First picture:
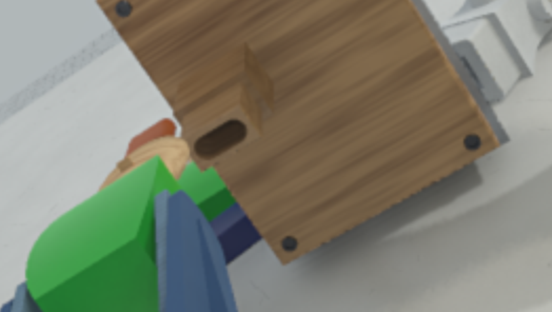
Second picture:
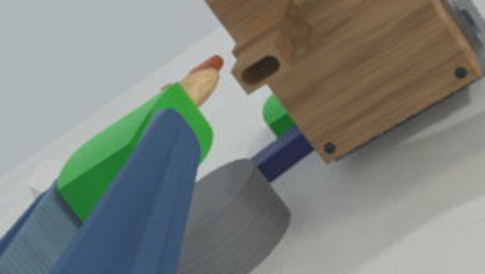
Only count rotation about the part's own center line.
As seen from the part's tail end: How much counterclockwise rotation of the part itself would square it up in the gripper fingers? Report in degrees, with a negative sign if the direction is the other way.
0
